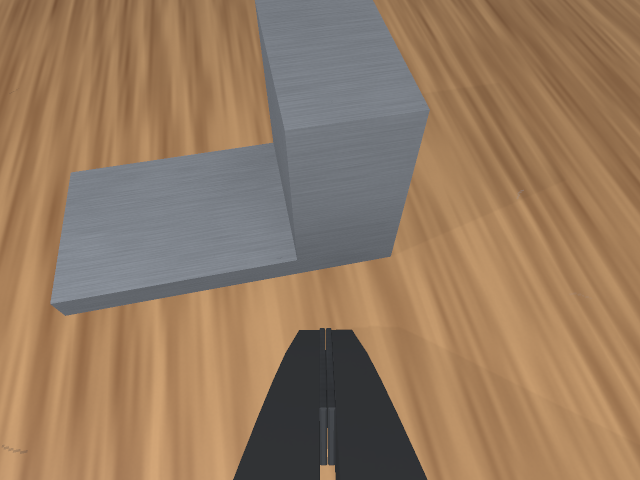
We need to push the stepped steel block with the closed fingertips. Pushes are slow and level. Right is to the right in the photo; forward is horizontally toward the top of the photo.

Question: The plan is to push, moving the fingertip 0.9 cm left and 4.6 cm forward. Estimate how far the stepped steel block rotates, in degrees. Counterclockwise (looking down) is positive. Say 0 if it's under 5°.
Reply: 0

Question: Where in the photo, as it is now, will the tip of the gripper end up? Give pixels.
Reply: (299, 225)

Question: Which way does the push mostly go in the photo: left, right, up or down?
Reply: up
